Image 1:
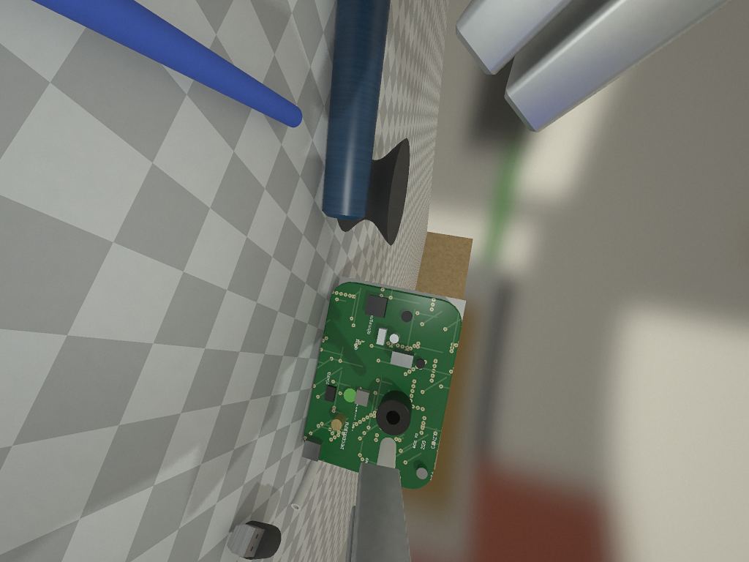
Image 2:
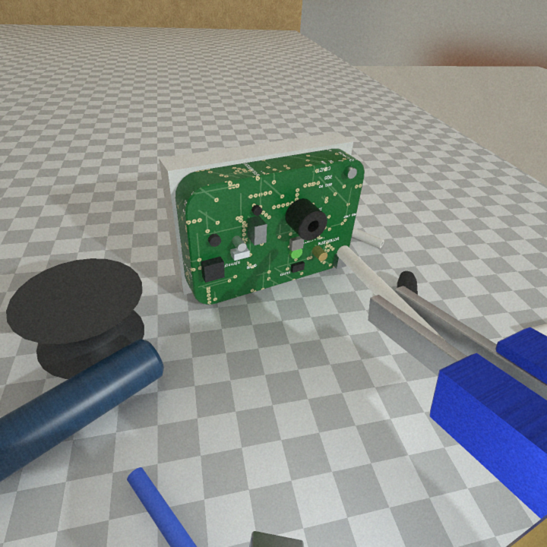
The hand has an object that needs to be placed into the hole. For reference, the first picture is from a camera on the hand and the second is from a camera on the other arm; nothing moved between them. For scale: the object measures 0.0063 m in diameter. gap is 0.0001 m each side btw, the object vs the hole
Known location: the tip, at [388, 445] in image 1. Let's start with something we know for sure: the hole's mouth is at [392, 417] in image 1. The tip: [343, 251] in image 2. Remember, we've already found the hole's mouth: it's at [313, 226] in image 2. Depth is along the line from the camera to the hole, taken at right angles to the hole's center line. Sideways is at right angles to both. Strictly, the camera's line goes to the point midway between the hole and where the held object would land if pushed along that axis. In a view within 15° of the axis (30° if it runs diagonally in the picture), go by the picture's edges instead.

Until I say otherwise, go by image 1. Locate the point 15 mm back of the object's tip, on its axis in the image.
[386, 464]
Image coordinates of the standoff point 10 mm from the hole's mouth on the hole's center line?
[390, 427]
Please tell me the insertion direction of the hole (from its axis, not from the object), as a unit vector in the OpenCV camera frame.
[0.18, 0.04, 0.98]
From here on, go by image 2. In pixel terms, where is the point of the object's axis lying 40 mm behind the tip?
[396, 305]
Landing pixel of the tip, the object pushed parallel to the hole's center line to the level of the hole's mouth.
[314, 224]
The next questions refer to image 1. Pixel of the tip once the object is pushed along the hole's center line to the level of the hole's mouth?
[395, 418]
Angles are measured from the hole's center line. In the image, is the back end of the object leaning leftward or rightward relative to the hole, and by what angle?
Rightward, 3.5°
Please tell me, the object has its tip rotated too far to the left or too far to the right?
Too far to the left.
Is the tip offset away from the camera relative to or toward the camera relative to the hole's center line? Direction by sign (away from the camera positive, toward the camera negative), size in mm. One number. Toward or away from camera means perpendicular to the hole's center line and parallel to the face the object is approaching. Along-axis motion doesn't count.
0.0
